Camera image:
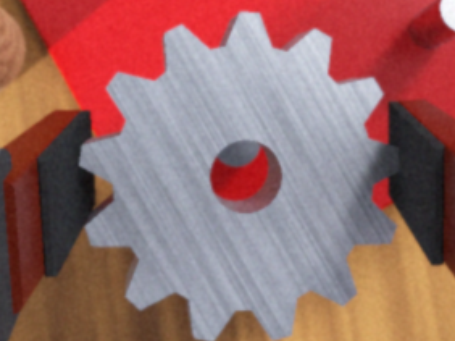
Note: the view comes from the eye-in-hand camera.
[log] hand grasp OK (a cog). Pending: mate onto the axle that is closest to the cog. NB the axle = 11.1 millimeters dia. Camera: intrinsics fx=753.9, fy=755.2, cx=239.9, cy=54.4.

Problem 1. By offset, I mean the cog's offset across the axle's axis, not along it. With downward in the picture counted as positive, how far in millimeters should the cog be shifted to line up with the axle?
-4.5 mm
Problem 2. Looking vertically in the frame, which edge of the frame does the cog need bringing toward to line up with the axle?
The top edge
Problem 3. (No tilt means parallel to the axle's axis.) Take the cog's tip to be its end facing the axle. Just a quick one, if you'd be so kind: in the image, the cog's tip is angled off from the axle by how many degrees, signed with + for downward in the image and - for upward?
-4°
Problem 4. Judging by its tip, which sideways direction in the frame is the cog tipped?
Left
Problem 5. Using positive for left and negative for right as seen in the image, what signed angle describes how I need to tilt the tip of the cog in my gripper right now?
-7°
